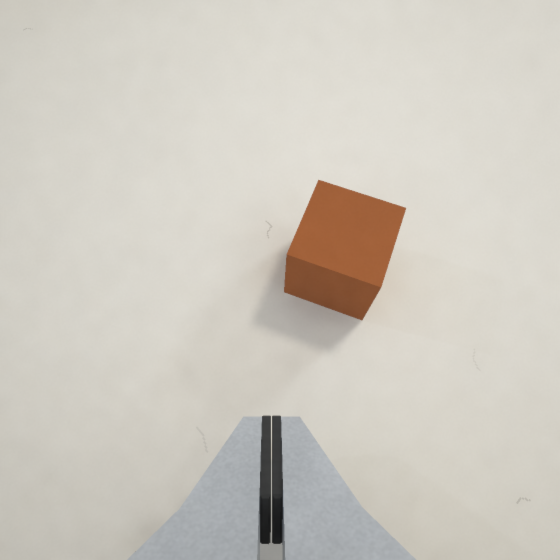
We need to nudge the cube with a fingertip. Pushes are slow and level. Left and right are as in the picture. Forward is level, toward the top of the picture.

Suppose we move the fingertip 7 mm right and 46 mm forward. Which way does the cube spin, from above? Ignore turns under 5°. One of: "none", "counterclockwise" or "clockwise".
clockwise
